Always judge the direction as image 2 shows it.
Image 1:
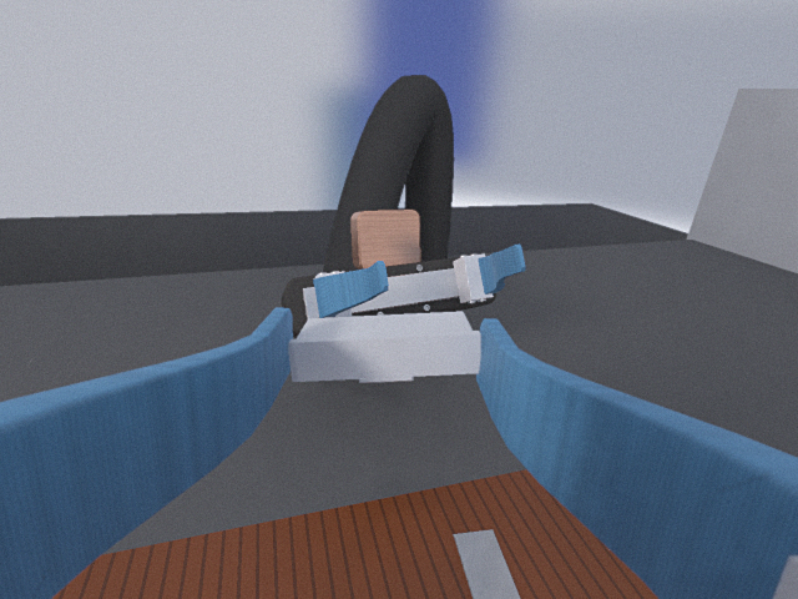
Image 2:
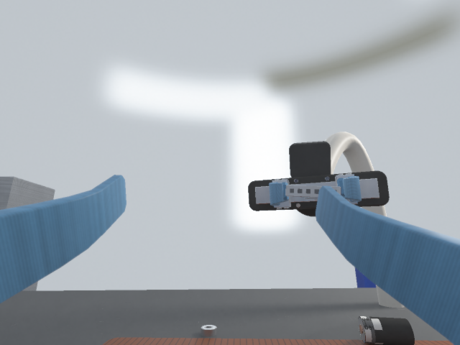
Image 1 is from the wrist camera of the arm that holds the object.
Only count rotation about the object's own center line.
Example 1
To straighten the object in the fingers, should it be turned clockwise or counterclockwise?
counterclockwise
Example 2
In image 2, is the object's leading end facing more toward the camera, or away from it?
toward
